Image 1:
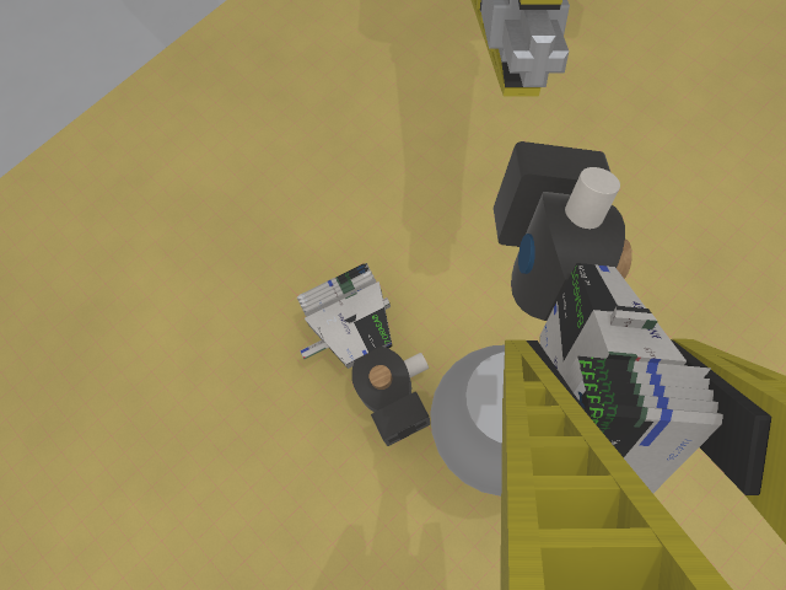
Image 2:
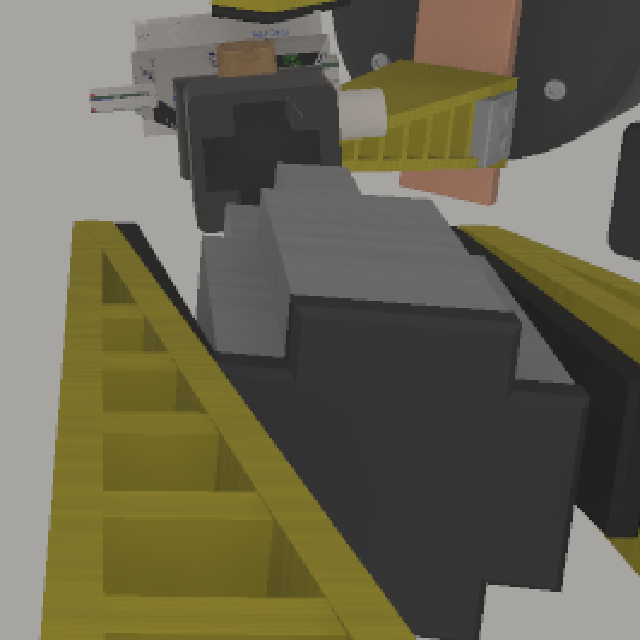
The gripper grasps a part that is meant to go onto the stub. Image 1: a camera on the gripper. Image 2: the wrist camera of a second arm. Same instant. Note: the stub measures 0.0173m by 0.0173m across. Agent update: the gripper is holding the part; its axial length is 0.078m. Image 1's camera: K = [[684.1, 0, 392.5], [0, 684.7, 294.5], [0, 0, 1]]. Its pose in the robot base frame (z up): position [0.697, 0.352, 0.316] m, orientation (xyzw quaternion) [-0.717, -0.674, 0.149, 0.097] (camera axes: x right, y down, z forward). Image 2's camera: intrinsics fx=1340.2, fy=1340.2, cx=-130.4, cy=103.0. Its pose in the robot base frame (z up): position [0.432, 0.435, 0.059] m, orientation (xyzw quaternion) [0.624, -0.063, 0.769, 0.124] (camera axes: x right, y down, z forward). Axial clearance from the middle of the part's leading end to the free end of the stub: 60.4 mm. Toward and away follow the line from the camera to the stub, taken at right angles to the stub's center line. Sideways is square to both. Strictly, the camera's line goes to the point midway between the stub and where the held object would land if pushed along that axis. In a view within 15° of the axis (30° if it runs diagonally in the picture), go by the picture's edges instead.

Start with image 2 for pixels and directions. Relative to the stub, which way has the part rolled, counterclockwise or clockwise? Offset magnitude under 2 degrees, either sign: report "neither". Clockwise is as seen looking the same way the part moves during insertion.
Clockwise

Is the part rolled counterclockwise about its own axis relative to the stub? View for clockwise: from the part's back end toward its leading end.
No

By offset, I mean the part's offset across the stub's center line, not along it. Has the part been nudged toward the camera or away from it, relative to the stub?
Away from it

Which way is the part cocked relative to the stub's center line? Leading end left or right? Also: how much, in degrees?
Right, 1 degree

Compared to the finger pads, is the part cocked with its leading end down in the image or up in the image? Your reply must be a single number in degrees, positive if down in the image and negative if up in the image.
-1

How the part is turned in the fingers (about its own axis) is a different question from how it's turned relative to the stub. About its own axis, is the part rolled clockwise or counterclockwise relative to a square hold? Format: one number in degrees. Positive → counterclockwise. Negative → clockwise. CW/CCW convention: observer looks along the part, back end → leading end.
-8

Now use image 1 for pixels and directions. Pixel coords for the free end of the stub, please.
(539, 64)

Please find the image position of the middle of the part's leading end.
(546, 182)

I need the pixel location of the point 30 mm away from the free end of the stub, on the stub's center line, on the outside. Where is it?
(556, 119)

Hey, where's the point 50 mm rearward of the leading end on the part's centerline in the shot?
(584, 342)

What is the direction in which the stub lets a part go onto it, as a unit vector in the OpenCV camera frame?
[-0.01, -0.74, 0.68]

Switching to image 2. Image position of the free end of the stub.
(303, 236)

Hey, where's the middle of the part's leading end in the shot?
(266, 161)

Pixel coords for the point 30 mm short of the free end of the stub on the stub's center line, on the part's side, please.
(277, 163)

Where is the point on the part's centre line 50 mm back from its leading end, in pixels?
(238, 92)

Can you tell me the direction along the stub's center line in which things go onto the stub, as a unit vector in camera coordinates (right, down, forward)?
[-0.20, 0.23, -0.95]

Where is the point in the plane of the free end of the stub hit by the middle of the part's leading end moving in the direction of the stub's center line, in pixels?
(312, 305)

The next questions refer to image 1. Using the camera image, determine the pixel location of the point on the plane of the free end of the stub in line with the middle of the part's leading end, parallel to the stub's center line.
(514, 59)

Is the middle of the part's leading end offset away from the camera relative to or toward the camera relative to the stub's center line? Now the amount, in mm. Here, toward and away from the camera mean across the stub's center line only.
Toward, 4.7 mm

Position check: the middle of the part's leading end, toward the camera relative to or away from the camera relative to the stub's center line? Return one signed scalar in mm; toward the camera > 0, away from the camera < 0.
4.7
